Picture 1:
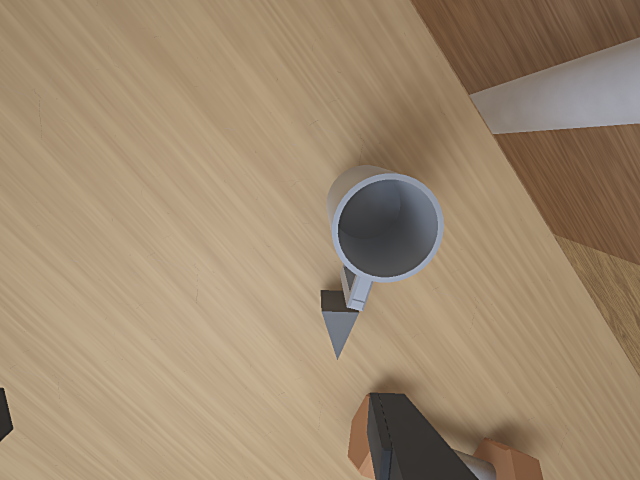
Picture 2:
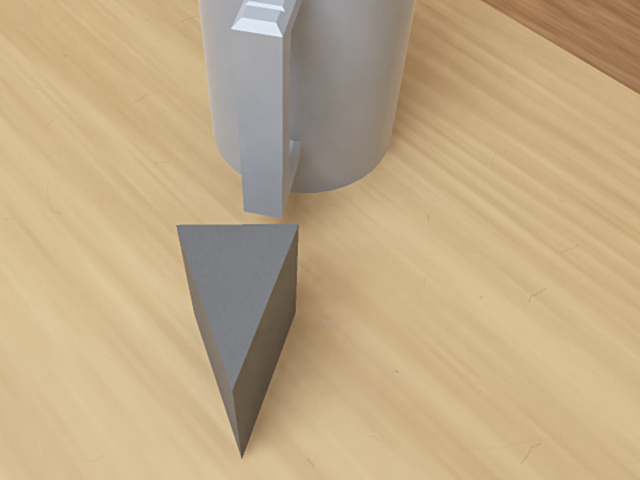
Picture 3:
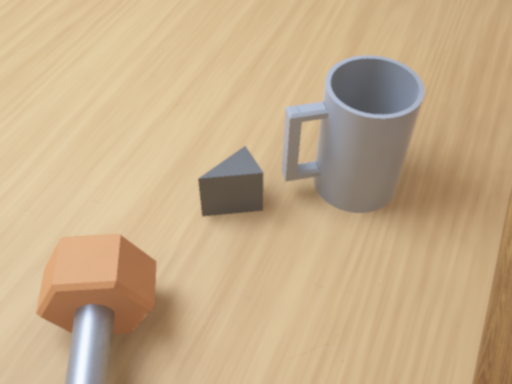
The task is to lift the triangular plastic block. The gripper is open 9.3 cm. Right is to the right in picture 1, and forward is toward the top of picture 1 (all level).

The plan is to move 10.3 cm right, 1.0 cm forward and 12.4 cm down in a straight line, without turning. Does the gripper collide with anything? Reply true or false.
false
